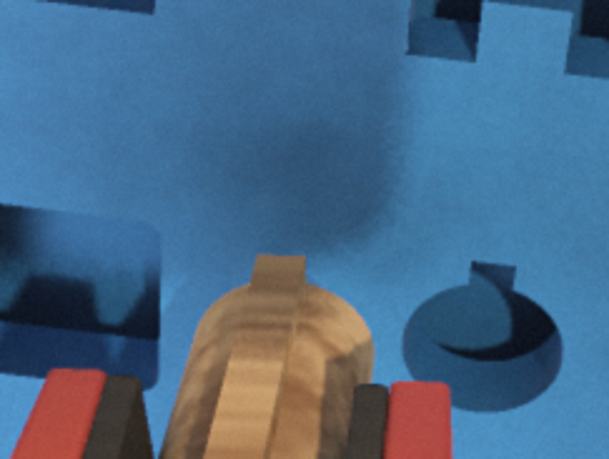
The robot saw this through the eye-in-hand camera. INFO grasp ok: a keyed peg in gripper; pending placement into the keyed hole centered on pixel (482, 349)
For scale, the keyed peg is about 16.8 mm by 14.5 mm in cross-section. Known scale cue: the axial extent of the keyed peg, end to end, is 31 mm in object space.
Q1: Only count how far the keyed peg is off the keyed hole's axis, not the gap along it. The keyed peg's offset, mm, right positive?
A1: -16.6 mm
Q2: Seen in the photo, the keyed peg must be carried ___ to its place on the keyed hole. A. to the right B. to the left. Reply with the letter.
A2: A
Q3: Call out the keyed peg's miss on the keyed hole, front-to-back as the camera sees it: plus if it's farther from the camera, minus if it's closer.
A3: -7.4 mm
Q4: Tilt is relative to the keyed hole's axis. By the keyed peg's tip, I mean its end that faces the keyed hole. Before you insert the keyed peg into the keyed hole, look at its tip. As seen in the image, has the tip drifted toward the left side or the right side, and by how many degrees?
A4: The left side, 3 degrees
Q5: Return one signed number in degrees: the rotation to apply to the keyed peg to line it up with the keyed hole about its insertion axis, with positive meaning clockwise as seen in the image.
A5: 4
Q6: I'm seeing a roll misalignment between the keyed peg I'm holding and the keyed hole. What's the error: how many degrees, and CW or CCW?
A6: 4° CCW
